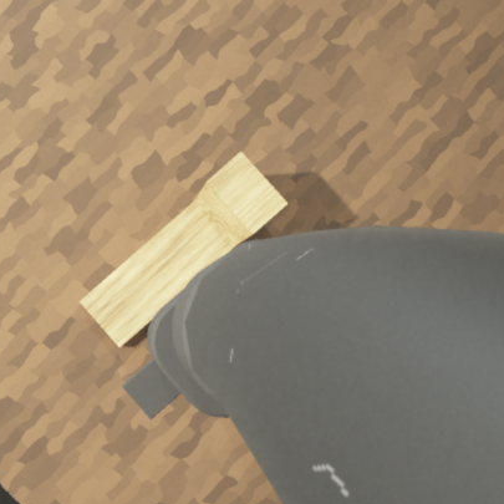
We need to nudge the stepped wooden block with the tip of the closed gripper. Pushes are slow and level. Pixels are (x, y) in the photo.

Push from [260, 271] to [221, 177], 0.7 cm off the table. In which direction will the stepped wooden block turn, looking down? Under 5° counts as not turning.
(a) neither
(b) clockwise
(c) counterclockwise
c
